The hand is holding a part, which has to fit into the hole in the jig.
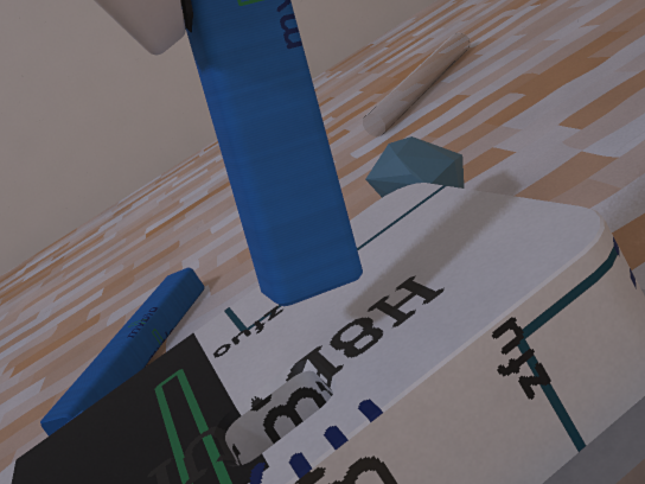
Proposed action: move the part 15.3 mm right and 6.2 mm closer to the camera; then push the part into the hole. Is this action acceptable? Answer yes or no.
No. That move goes the wrong way. Tilt the part's back end 17 deg left, pivoting on its tip. Move the part 15.3 mm left and 6.2 mm closer to the camera. Then slide it straight in.
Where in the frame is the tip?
[312, 286]
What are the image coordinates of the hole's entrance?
[273, 409]
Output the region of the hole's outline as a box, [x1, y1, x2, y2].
[216, 359, 335, 467]
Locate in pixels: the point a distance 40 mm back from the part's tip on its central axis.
[243, 38]
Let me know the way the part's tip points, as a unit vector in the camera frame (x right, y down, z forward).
[0.27, 0.96, 0.12]
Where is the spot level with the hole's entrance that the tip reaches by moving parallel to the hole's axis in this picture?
[344, 336]
